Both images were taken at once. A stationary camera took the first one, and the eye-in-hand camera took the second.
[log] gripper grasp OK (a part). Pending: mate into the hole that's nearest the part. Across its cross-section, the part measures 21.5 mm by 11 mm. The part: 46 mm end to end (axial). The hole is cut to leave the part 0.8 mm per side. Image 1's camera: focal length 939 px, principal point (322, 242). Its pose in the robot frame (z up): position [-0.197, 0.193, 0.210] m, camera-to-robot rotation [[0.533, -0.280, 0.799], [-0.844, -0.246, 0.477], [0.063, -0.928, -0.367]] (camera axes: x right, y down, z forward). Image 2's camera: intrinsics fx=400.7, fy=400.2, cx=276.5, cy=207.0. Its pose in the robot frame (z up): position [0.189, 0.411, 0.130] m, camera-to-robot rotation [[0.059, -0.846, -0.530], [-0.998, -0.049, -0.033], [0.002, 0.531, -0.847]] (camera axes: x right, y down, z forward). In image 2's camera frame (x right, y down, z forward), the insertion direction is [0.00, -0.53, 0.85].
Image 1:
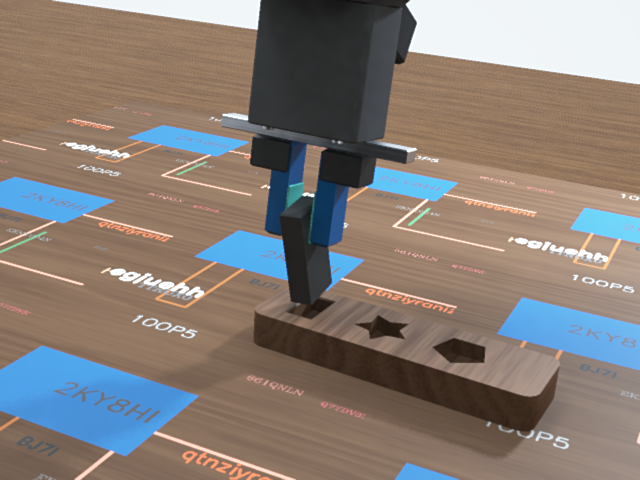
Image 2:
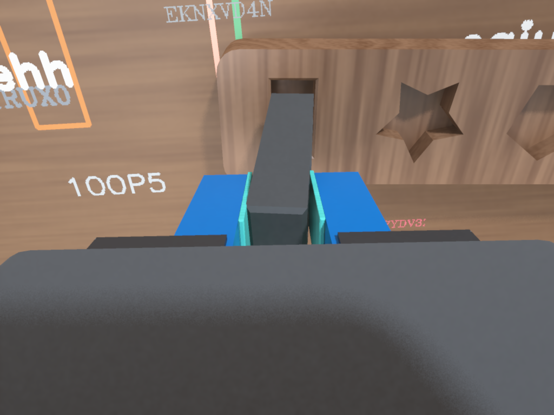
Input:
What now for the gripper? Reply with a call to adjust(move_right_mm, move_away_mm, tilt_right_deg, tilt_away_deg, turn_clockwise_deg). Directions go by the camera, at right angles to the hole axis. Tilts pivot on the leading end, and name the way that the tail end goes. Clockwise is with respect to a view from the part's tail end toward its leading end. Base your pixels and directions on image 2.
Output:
adjust(0.1, 0.2, 6, -9, 2)
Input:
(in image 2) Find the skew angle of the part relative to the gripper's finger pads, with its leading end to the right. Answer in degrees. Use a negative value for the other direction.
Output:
6
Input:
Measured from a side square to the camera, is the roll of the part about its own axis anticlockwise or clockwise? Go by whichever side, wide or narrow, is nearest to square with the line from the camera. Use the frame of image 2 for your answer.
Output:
Anticlockwise
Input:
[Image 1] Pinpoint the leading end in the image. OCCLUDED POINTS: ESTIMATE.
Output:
(311, 293)
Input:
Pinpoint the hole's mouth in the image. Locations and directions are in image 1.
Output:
(311, 306)
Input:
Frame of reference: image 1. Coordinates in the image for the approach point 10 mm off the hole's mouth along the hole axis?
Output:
(312, 287)
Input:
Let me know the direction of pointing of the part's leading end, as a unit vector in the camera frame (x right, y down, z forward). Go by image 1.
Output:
[0.10, 0.89, 0.45]
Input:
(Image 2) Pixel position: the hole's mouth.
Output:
(292, 120)
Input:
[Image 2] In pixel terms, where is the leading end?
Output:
(292, 128)
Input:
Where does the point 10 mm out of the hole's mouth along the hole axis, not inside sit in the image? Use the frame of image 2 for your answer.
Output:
(293, 133)
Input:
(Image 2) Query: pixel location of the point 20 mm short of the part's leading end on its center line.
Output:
(287, 170)
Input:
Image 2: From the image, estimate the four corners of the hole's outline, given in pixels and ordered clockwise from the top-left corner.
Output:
(270, 80), (315, 80), (311, 156), (271, 156)
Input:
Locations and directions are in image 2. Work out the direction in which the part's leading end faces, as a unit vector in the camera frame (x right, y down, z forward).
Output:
[0.09, -0.66, 0.75]
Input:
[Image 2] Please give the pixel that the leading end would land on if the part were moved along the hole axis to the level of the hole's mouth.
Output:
(292, 119)
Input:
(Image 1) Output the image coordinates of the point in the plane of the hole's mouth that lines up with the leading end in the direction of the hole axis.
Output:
(311, 306)
